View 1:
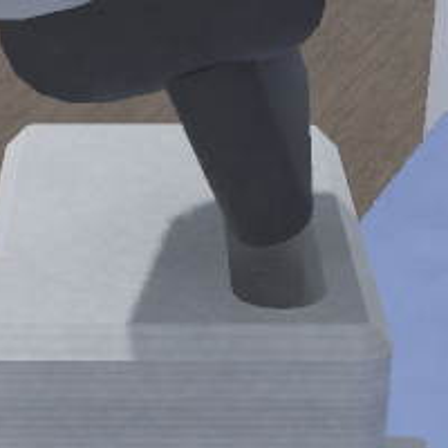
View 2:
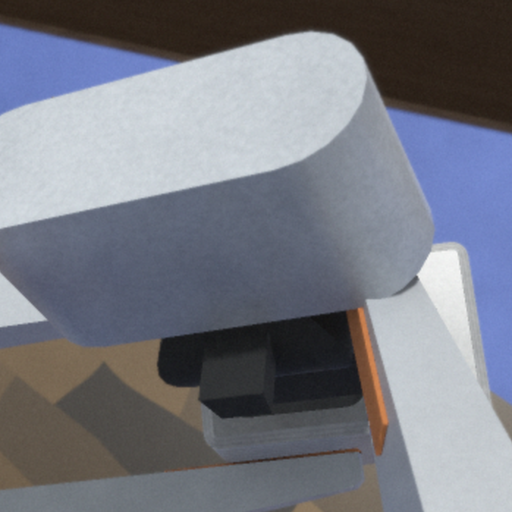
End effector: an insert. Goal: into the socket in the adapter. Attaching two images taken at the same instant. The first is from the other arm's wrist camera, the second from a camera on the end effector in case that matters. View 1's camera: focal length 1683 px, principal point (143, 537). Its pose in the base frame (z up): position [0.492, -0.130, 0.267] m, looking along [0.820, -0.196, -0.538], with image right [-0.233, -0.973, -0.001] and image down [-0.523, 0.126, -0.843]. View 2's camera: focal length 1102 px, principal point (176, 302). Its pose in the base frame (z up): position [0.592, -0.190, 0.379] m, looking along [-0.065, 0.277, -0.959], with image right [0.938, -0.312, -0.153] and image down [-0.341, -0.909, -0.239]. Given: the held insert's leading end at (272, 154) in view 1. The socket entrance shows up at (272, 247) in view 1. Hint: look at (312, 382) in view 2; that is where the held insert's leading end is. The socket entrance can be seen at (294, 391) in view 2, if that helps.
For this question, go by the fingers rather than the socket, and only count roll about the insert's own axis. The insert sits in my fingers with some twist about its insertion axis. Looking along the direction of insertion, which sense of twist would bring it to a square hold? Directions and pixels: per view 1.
Counterclockwise
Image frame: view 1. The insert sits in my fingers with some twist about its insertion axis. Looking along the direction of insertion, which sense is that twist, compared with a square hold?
Clockwise
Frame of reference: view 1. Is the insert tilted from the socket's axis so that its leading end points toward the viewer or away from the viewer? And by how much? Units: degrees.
19° away
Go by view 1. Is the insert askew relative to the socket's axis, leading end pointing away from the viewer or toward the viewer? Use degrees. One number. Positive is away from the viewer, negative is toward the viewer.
19
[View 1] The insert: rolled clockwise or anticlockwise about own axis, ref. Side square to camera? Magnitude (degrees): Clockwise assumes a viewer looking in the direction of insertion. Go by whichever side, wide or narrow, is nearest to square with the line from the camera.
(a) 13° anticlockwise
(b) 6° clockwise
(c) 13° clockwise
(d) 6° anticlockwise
c
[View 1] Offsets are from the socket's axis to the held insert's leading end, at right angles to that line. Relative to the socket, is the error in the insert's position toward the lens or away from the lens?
Away from the lens
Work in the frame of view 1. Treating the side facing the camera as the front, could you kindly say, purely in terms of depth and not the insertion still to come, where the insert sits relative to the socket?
Behind it
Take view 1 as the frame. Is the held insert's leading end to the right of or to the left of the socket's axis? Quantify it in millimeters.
0.2 mm left
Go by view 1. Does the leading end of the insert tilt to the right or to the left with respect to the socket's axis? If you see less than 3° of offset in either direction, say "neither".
Right
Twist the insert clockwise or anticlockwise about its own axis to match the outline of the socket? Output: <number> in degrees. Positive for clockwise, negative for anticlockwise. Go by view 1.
-6
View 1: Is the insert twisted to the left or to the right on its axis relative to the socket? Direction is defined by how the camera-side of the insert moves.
Left
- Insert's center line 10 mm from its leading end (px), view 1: (222, 32)
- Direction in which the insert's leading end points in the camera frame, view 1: [0.37, 0.61, 0.71]
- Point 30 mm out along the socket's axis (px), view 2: (283, 349)
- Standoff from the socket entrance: 5.5 mm
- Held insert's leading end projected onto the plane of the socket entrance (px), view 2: (313, 389)
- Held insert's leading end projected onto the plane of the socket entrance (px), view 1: (269, 231)
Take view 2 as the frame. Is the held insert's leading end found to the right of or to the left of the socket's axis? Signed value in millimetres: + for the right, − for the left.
2.7
